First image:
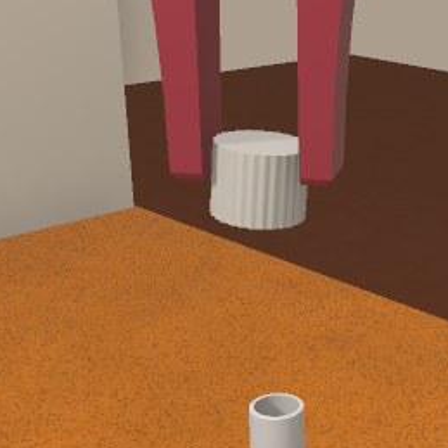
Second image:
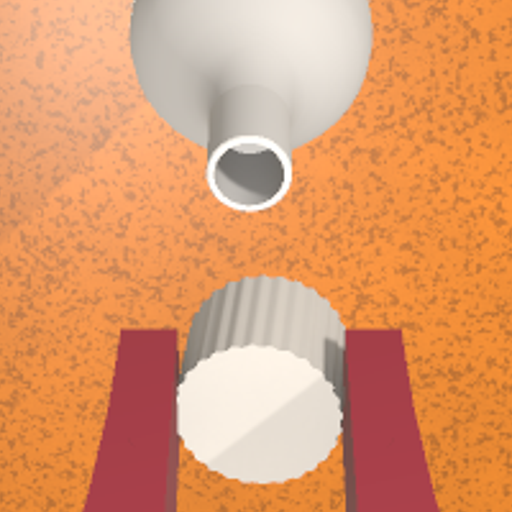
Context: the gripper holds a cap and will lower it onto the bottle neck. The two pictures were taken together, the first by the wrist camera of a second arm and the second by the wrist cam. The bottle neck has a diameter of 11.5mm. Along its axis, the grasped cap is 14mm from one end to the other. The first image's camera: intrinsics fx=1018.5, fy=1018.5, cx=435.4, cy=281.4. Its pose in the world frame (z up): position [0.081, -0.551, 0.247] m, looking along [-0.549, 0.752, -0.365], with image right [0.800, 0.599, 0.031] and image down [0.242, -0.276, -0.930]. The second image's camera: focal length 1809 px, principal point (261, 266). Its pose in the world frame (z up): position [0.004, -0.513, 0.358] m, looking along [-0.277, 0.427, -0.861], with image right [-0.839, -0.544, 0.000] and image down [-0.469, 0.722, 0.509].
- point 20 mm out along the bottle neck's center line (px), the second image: (248, 249)
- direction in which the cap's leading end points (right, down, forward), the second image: [0.08, -0.51, 0.86]
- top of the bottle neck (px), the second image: (249, 174)
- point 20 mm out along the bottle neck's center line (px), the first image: (273, 317)
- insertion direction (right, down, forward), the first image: [-0.03, 0.93, 0.37]
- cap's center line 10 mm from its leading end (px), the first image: (260, 163)
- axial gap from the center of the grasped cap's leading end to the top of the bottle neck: 41.8 mm
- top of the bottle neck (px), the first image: (276, 405)
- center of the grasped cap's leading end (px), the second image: (268, 343)
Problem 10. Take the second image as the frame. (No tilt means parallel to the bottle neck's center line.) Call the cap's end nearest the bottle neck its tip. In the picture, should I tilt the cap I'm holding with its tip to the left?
Yes
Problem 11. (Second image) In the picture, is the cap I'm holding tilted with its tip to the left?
No
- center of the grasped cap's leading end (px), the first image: (258, 213)
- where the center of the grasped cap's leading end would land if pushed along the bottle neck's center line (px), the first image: (264, 405)
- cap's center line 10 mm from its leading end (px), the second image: (261, 394)
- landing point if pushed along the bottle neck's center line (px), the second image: (267, 172)
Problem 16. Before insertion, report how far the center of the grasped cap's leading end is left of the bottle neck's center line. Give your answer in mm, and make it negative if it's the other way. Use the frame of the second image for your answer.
-2.4
